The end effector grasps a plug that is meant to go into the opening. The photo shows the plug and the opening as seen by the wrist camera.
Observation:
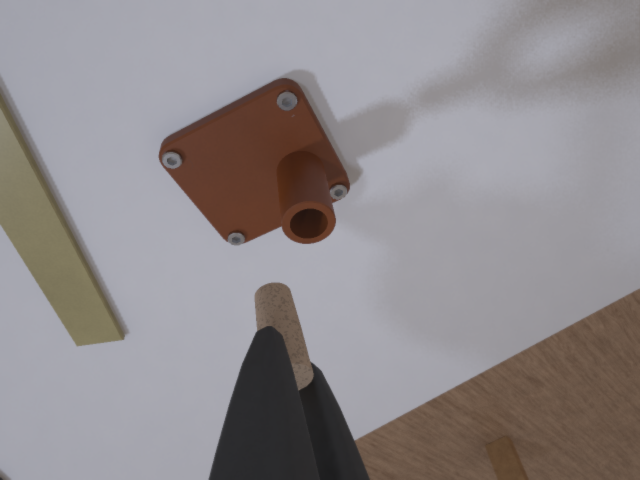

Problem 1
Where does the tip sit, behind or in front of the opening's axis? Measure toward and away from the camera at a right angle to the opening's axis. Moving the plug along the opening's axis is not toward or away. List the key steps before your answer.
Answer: Tip at (272, 295), opening at (308, 223)
Gap along the axis ≈ 28.5 mm
Pushed straight in, it lands at (268, 233)
Its miss has a component of 4.6 px away from the viewer
Scale that way ≈ 2.34 px/mm
Offset = 4.6 / 2.34 = 2.0 mm
Answer: Behind
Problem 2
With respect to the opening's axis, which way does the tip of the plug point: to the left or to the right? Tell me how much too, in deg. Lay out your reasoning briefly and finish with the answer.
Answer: Tip at (272, 295)
10 mm back along its center line: (277, 321)
If it were straight, that would be at (274, 321)
The difference has a component of 3.2 px to the right
At about 3.66 px/mm, that's 3.2 / 3.66 = 0.9 mm
Its rear end leans asin(0.9 / 10) = 5° that way, so its tip points to the left
Answer: Left, 5 deg
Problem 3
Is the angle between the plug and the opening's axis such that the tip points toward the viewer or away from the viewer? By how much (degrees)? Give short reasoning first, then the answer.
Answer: Tip at (272, 295)
10 mm back along its center line: (277, 321)
If it were straight, that would be at (274, 321)
The difference has a component of 0.5 px away from the viewer
At about 2.4 px/mm, that's 0.5 / 2.4 = 0.2 mm
Its rear end leans asin(0.2 / 10) = 1° that way, so its tip points toward the viewer
Answer: Toward, 1 deg
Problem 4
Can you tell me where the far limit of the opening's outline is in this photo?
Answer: (310, 238)
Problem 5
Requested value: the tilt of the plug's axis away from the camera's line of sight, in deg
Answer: 48 deg
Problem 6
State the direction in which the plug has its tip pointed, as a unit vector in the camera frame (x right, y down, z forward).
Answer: [-0.20, -0.65, 0.73]
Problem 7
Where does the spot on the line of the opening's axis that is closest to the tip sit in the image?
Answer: (318, 285)
